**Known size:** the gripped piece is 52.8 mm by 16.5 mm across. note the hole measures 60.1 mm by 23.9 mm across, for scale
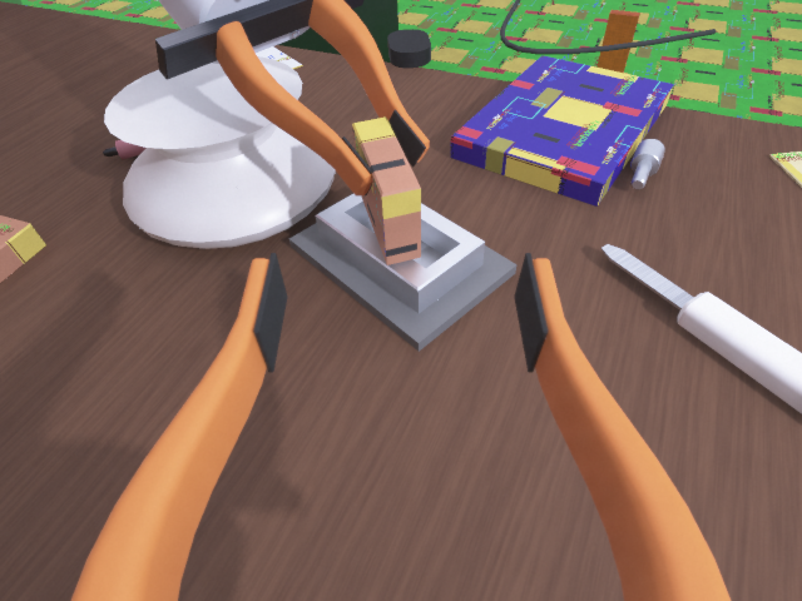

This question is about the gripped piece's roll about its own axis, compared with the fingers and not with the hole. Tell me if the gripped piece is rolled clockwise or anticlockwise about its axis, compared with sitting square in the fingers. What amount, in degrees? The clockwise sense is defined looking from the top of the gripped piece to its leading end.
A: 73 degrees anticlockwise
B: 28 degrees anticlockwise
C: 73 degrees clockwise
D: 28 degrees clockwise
D
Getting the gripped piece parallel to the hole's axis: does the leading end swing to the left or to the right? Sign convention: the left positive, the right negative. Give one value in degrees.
-1
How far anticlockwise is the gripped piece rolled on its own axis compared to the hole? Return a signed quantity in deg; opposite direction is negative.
-27
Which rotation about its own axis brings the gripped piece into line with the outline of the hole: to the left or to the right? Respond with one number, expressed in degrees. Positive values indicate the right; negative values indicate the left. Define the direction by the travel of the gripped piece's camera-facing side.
+27
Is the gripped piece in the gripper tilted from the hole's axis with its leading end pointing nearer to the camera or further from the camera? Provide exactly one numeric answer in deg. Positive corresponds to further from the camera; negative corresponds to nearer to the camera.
+4
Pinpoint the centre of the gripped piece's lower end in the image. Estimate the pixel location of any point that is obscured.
(388, 224)
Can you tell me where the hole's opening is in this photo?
(400, 227)
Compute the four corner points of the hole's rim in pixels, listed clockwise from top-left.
(344, 212), (378, 192), (460, 243), (425, 268)
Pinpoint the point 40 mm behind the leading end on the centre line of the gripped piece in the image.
(384, 158)
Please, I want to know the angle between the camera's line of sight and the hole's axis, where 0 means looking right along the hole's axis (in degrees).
50 degrees
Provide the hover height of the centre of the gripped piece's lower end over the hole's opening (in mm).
2.8 mm
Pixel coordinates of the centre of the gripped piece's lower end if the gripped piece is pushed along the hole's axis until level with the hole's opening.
(389, 229)
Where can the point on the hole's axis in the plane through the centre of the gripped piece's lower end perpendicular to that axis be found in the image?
(400, 222)
